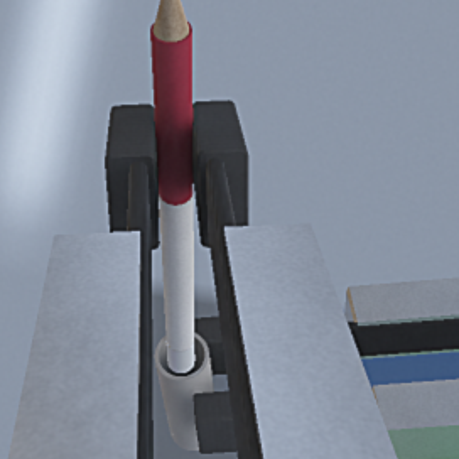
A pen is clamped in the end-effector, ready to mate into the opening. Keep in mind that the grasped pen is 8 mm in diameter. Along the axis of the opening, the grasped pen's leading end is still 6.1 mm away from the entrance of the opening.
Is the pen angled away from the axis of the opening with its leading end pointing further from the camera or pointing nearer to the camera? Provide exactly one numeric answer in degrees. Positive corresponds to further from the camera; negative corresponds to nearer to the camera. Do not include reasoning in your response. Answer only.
3
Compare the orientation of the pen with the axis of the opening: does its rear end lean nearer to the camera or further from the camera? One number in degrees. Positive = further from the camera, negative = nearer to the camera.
-3
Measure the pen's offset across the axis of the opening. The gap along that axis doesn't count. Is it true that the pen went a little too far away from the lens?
No
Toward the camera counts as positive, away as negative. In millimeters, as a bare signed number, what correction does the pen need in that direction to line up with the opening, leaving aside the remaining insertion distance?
-5.8
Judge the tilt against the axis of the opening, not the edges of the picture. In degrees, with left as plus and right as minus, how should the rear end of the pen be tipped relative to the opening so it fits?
+4°
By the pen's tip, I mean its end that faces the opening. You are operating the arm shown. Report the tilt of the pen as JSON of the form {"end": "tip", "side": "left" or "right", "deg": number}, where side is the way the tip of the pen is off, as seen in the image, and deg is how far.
{"end": "tip", "side": "left", "deg": 4}
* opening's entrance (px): (181, 354)
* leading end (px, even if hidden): (181, 361)
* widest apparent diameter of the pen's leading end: 20 px
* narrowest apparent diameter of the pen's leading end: 19 px
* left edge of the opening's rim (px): (158, 359)
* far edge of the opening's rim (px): (178, 334)
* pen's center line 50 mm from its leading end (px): (178, 265)
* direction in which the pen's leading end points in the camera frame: [0.04, 0.74, 0.67]
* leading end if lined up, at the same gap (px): (179, 344)
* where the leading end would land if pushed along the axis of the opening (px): (182, 372)
